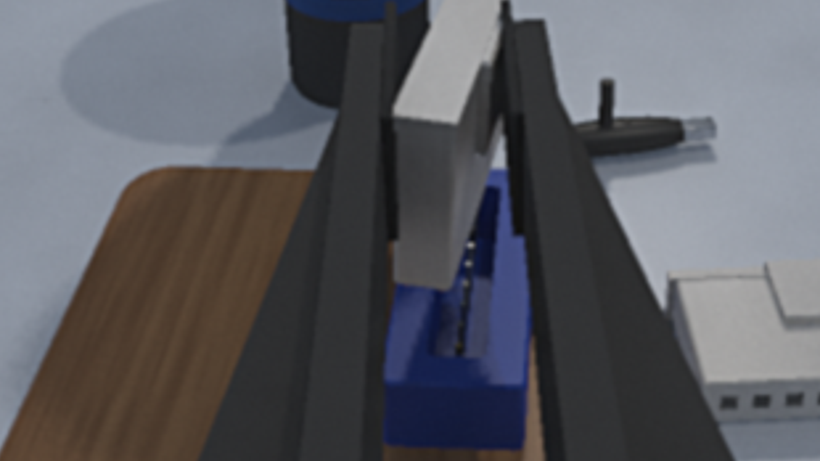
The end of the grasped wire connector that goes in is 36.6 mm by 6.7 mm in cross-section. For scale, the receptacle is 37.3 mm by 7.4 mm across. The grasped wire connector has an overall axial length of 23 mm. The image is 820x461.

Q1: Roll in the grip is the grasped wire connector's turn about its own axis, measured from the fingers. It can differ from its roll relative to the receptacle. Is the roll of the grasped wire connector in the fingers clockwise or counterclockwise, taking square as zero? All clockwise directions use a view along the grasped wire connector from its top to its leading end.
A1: Clockwise
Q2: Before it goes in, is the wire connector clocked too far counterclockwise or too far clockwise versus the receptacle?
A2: clockwise
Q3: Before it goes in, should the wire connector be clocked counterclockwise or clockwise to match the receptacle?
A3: counterclockwise
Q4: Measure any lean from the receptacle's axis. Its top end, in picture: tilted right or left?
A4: right
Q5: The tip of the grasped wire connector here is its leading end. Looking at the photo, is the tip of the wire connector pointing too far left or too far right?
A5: It's pointing too far left.
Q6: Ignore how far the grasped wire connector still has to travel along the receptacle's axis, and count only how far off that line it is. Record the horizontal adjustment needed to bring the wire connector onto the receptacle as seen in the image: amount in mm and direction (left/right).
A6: 2 mm right
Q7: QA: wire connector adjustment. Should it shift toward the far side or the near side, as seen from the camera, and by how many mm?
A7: Far side, 4 mm
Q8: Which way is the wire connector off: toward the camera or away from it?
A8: Toward the camera, 4 mm.
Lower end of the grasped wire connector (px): (453, 199)
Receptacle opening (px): (466, 264)
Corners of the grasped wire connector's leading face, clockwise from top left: (456, 121), (504, 128), (450, 292), (393, 284)
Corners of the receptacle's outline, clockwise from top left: (450, 184), (501, 186), (486, 357), (425, 355)
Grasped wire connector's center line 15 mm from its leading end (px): (456, 96)
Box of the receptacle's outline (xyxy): [425, 184, 501, 357]
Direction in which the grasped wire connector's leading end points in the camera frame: [-0.05, 0.85, 0.53]
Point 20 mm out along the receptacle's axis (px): (465, 136)
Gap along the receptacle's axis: 13 mm
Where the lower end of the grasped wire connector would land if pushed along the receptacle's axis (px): (454, 285)
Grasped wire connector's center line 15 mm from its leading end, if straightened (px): (451, 96)
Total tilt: 2°
